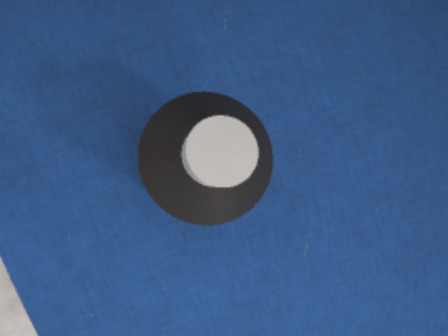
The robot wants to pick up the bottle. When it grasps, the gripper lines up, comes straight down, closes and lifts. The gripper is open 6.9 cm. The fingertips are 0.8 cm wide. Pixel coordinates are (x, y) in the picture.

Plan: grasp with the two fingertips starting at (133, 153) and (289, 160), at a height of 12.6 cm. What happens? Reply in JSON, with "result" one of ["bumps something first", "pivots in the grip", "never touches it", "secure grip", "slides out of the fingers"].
{"result": "secure grip"}
